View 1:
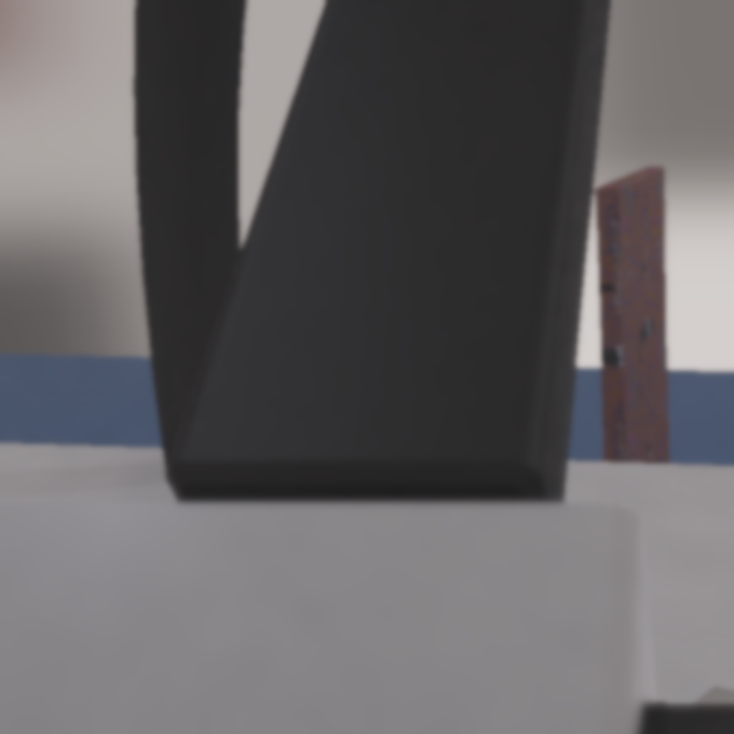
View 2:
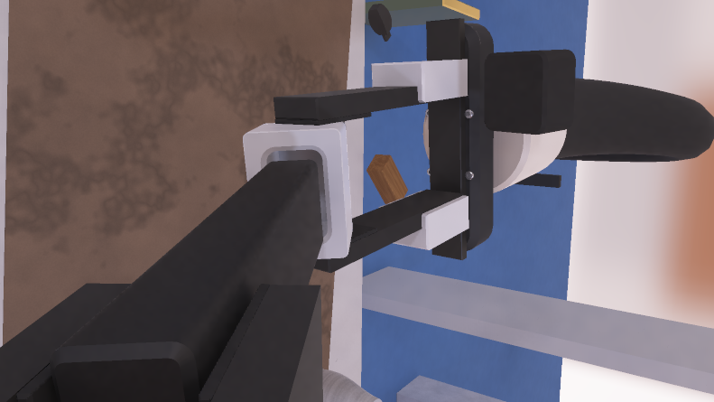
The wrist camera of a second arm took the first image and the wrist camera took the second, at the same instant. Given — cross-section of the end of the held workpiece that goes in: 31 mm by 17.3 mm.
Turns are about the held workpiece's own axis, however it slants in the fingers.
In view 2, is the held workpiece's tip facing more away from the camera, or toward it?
away
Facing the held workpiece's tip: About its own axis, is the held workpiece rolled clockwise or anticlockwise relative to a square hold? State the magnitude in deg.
clockwise, 3°
